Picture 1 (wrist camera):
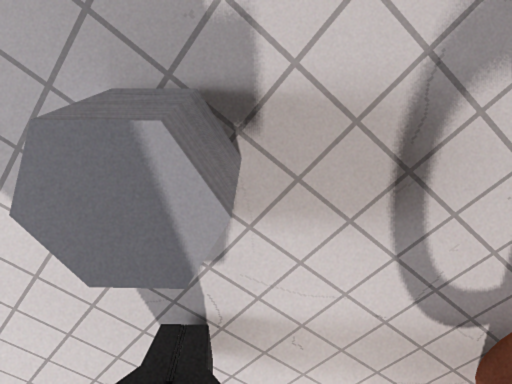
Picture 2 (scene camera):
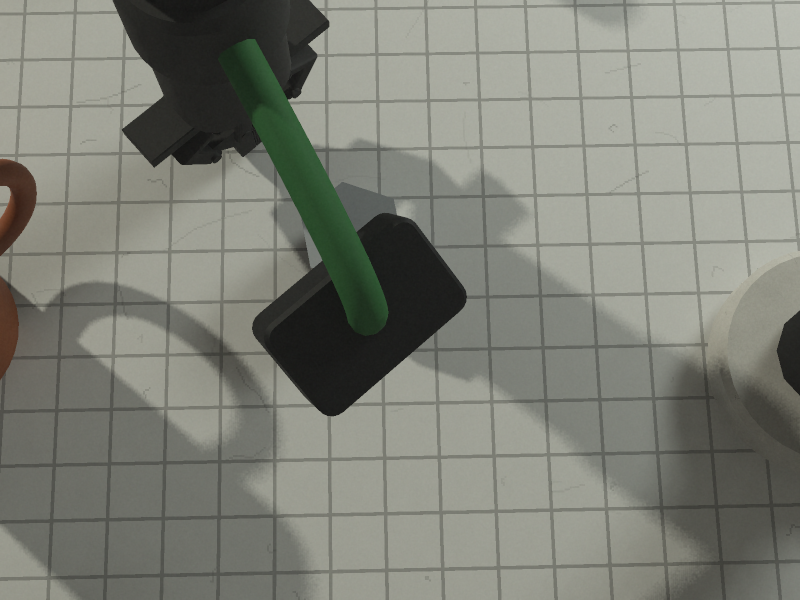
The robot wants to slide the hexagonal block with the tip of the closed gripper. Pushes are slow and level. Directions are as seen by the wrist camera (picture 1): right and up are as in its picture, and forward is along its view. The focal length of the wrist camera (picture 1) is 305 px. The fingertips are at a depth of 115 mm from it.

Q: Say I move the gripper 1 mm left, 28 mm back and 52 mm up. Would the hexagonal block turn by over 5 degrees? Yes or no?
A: No
